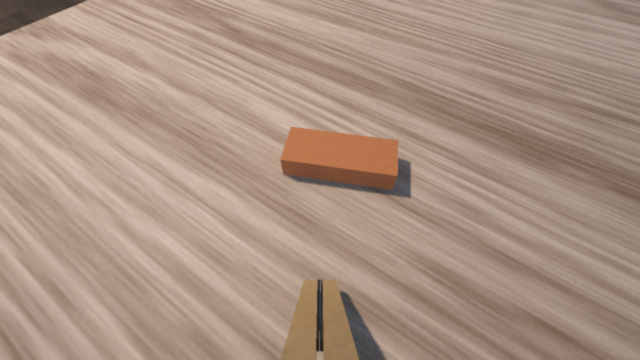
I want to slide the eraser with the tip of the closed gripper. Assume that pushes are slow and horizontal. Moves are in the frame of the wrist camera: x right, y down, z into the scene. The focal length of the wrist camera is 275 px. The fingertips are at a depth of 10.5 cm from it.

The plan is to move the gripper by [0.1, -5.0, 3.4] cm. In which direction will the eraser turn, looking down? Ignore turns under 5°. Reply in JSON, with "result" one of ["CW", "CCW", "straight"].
{"result": "CW"}

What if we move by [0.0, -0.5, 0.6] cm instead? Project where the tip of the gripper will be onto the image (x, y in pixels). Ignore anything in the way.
[319, 267]
